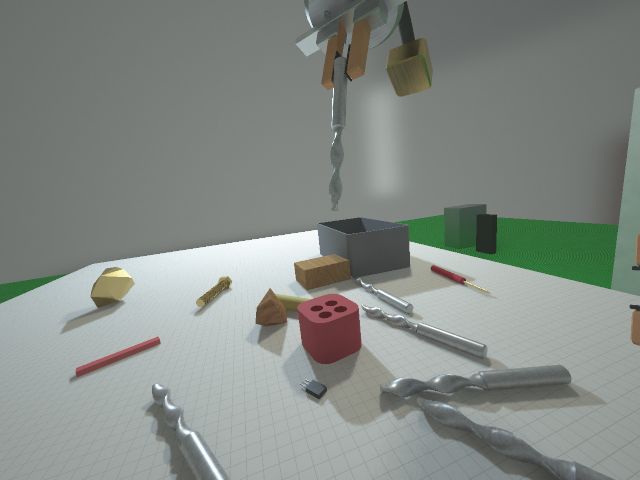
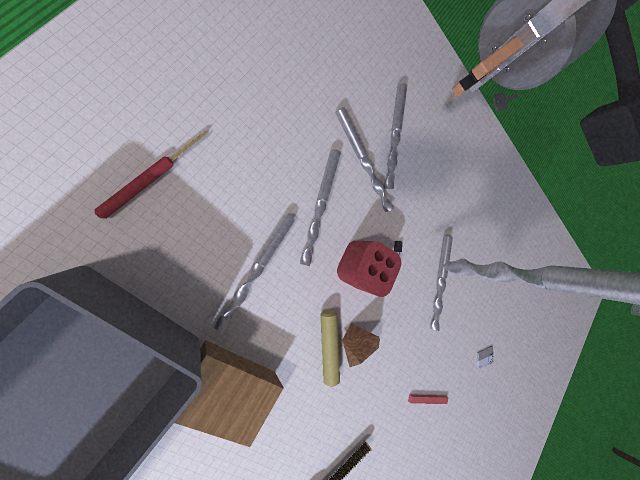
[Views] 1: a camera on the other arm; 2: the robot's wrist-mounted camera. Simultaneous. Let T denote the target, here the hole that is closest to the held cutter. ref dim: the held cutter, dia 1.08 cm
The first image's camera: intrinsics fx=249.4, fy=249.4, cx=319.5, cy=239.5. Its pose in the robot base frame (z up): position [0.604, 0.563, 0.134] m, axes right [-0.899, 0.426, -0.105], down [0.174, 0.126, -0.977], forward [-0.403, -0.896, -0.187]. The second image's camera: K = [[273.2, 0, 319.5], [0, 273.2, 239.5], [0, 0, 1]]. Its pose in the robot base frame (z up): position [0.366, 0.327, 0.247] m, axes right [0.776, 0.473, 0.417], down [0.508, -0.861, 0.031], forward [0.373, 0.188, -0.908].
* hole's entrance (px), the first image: (340, 309)
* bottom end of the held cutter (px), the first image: (334, 210)
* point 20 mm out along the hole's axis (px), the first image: (338, 286)
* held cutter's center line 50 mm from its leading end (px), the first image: (337, 146)
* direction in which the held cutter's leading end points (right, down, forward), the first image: [-0.04, 1.00, 0.04]
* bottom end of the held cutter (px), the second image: (449, 265)
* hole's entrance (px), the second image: (379, 255)
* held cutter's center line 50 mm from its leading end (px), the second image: (520, 273)
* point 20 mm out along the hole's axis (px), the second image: (393, 257)
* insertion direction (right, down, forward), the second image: [-0.42, -0.03, 0.91]
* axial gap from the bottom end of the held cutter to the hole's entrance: 82.5 mm
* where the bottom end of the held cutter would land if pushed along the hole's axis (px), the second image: (375, 255)
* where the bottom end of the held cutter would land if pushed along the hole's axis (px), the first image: (343, 306)
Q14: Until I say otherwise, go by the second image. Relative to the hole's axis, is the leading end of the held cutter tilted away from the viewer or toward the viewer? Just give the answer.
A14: away
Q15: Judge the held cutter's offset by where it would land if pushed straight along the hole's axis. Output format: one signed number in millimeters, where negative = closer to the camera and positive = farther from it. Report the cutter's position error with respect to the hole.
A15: -4.7
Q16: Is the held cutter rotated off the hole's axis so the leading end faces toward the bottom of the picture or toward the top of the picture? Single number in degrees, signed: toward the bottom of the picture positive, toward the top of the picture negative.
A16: 1
